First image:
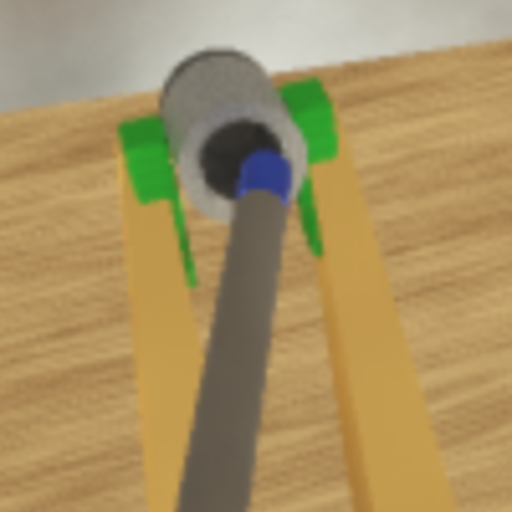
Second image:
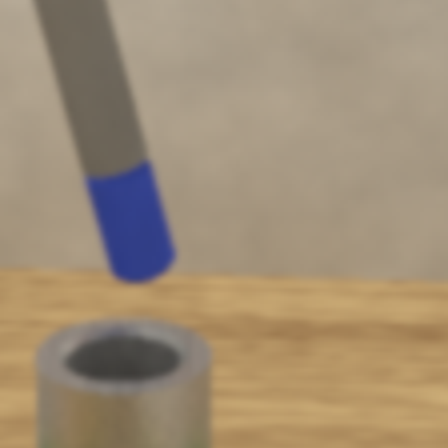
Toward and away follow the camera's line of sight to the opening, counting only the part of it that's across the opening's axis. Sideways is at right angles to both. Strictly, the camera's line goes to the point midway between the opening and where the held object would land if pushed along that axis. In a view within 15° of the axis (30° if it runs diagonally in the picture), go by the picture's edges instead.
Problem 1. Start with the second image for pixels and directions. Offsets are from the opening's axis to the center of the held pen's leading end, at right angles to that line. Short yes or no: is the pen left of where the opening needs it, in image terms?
No

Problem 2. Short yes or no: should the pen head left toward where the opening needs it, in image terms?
Yes

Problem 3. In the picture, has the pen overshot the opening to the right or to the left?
It has overshot to the right.

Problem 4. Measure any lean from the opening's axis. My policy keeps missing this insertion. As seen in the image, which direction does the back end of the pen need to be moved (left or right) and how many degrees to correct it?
Right, 14 degrees

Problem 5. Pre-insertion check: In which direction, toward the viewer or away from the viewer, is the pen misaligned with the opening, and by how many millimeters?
Away from the viewer, 1.3 mm

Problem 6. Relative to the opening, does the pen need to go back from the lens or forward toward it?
Forward toward the lens, 1.3 mm.

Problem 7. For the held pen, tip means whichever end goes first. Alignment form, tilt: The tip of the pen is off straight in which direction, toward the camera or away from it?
The tip is off straight by 3° away from the camera.

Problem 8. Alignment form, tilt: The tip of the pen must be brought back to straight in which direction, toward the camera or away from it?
The tip must be brought back 3° toward the camera.

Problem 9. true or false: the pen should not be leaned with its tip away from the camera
true
